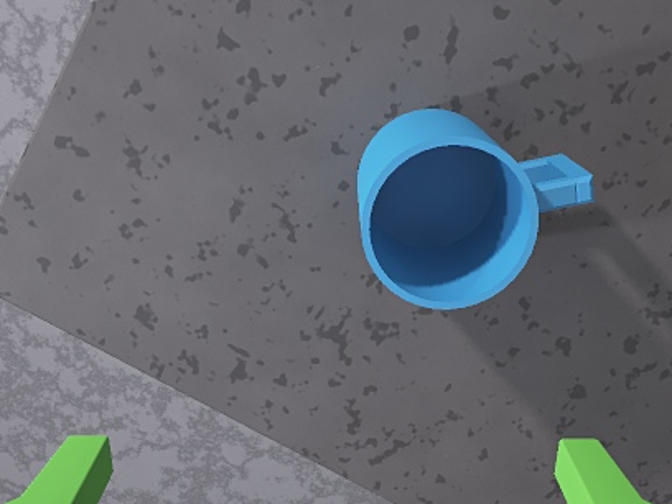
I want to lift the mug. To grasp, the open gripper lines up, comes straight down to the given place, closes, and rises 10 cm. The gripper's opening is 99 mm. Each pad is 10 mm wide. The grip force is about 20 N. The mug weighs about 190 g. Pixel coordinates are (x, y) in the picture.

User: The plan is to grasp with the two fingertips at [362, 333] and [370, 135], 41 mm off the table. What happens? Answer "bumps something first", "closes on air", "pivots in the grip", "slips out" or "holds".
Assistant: slips out
